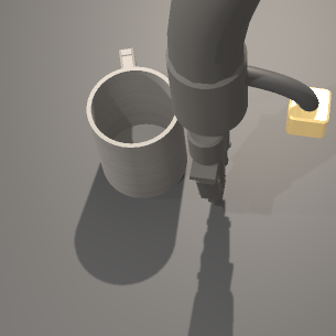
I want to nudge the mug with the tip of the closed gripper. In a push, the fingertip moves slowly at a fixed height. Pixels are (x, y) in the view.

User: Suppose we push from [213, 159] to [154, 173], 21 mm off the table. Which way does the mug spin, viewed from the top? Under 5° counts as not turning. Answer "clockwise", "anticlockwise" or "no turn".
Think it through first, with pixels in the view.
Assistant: In the view, it goes mostly left.
The center of mass is at [139, 131]. Projected to the push's height, it's at [141, 142].
The push's line passes below the center of mass.
Pushing left, below the center of mass, turns it clockwise.
Answer: clockwise
